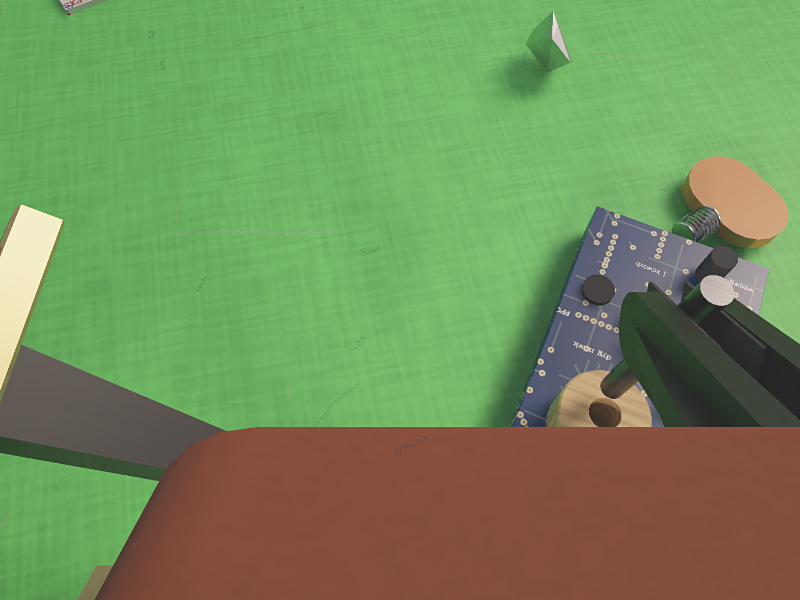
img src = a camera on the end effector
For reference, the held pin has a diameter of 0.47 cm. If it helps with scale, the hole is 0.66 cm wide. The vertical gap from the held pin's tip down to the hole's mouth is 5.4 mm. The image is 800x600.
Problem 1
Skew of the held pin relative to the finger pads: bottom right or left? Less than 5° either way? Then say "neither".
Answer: neither

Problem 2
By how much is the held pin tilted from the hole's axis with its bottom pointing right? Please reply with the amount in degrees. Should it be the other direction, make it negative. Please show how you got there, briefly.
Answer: Bottom at (612, 387)
30 mm back along its center line: (679, 325)
If it were straight, that would be at (672, 325)
The difference has a component of 6.9 px right
At about 6.48 px/mm, that's 6.9 / 6.48 = 1.1 mm
Its upper end leans asin(1.1 / 30) = 2° that way, so its bottom points left
Answer: -2

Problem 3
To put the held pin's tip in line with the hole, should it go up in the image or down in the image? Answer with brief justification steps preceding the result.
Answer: Bottom at (612, 387), hole at (605, 413)
Gap along the axis ≈ 5.4 mm
Pushed straight in, it lands at (603, 395)
Its miss has a component of 17.7 px up in the image
Scale that way ≈ 4.85 px/mm
Offset = 17.7 / 4.85 = 3.6 mm
Answer: down

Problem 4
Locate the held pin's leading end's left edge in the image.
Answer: (600, 387)

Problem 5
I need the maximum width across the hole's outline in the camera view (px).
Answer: 35

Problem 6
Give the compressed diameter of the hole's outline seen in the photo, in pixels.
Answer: 30

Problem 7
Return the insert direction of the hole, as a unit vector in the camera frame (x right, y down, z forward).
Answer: [-0.01, 0.44, 0.90]

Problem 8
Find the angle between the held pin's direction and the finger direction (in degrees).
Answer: 48

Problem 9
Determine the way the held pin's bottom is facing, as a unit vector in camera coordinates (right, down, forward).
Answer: [-0.05, 0.44, 0.90]
